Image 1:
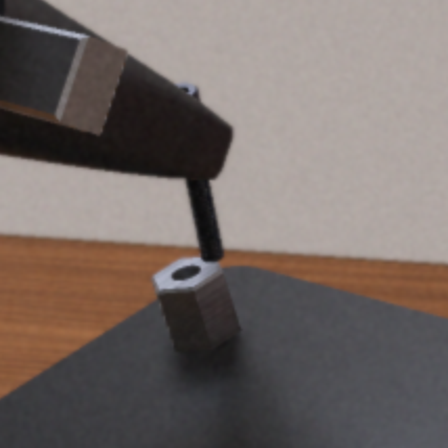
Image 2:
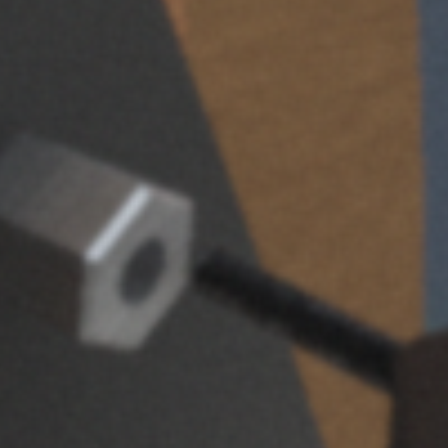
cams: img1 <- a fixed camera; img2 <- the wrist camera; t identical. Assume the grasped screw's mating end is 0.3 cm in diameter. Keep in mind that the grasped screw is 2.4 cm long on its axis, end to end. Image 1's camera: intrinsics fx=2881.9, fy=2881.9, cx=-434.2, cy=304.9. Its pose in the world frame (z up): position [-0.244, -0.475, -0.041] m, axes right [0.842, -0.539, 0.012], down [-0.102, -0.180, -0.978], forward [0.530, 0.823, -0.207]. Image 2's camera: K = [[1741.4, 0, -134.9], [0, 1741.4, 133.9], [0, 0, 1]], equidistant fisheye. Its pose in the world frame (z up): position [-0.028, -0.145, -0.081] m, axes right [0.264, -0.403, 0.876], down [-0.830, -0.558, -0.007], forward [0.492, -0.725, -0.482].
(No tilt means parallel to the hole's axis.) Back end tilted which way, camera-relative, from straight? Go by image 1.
Toward the camera.
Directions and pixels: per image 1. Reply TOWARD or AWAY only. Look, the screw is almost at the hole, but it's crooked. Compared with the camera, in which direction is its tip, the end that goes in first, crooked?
AWAY
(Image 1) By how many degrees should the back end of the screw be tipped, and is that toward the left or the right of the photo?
4.6°, toward the left.
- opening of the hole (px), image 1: [186, 272]
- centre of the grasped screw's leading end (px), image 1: [213, 257]
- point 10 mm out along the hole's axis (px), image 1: [164, 203]
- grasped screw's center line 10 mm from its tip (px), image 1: [199, 189]
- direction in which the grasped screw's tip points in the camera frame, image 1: [0.28, 0.82, 0.49]
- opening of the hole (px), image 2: [142, 272]
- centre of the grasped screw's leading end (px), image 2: [204, 268]
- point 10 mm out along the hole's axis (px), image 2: [301, 345]
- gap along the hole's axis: 1 mm
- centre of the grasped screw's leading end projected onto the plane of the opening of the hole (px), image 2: [186, 260]
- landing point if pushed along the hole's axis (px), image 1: [215, 265]
